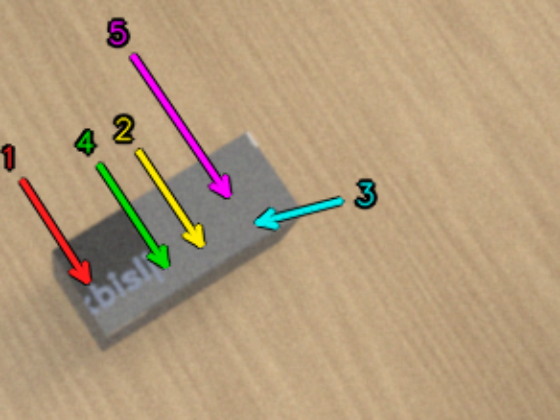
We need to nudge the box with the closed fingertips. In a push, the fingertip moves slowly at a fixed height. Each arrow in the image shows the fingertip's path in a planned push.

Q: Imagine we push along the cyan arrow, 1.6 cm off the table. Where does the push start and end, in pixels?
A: From [340, 201] to [258, 222]

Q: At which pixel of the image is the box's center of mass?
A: [172, 245]

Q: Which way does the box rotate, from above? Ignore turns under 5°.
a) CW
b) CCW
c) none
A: c
